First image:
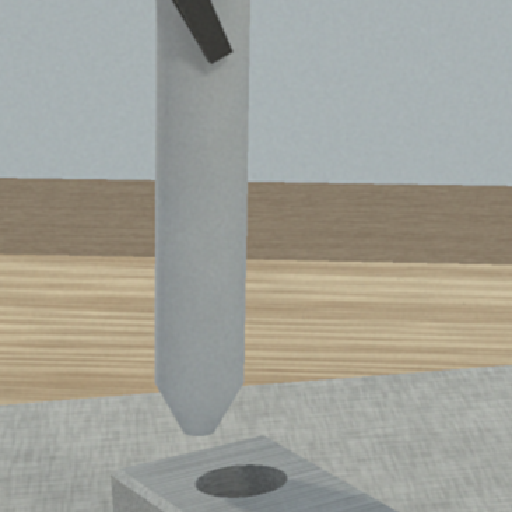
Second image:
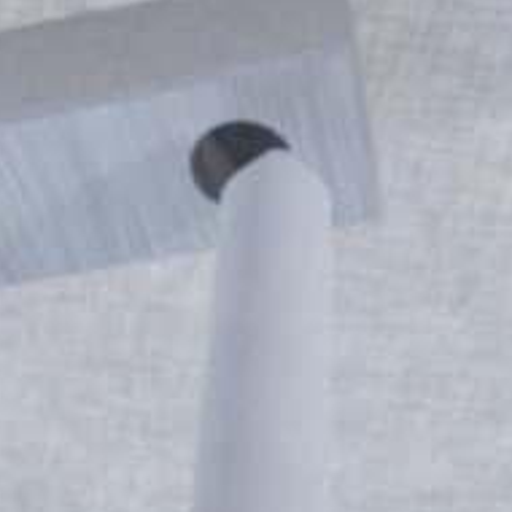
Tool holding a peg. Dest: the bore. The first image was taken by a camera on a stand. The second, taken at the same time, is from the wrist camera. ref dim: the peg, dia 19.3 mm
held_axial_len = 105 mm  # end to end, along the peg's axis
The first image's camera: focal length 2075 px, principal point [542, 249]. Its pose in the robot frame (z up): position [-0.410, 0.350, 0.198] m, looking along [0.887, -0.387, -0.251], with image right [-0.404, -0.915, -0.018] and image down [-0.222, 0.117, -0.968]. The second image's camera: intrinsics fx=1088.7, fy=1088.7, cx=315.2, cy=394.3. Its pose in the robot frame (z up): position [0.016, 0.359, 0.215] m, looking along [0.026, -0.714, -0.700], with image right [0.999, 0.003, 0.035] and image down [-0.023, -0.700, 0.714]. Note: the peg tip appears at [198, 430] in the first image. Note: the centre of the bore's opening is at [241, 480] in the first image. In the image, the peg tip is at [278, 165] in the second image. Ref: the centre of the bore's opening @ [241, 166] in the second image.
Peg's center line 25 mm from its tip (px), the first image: [200, 322]
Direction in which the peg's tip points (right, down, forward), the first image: [-0.05, 0.96, 0.26]
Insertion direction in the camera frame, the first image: [0.02, 0.97, 0.25]
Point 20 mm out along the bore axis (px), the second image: [240, 229]
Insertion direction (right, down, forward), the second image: [-0.03, -0.71, 0.70]
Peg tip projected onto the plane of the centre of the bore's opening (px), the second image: [277, 134]
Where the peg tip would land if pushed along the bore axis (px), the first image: [201, 475]
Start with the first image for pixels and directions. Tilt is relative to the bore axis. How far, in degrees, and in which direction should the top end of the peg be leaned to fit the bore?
4° to the left
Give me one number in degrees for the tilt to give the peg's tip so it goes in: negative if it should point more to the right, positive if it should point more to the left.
-4°
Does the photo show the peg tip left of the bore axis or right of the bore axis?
Left
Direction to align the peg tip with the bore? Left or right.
Right
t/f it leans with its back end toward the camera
true
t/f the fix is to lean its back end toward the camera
false
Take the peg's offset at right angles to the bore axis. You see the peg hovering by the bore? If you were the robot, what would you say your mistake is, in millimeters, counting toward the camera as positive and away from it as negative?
-5 mm
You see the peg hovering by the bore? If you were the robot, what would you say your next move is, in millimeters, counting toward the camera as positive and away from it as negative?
+5 mm
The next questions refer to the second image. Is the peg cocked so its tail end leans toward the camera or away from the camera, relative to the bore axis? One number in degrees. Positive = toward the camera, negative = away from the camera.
-4
